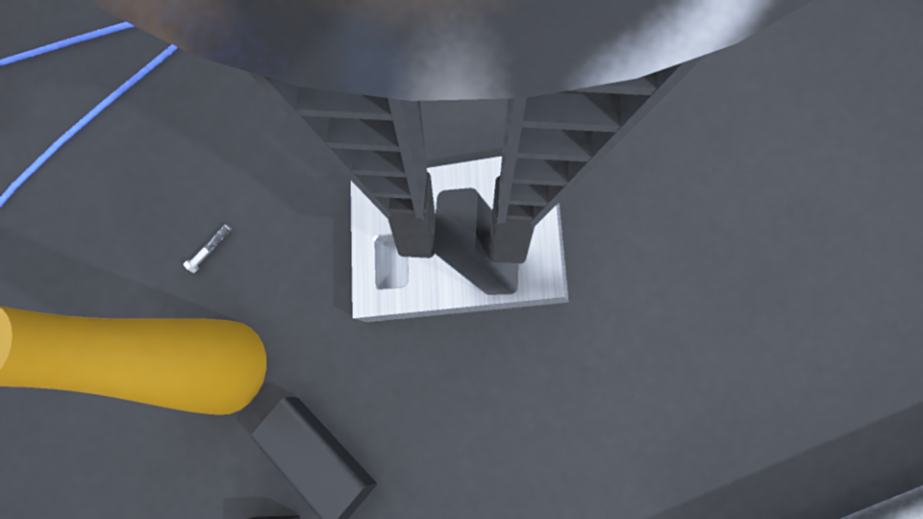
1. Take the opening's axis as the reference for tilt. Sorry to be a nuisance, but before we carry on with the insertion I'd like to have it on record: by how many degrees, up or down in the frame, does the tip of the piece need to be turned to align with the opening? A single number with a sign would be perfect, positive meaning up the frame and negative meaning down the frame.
+5°

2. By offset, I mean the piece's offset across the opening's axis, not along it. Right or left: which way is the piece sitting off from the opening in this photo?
right

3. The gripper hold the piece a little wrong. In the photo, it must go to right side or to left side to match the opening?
Left side

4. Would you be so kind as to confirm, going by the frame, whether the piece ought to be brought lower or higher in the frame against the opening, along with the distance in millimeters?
Higher, 4 mm

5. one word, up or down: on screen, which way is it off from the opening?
down

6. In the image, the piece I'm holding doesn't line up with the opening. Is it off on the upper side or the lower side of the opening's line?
lower

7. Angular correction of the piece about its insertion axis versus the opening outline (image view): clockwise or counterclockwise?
counterclockwise

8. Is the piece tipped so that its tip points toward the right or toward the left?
Its tip points toward the right.
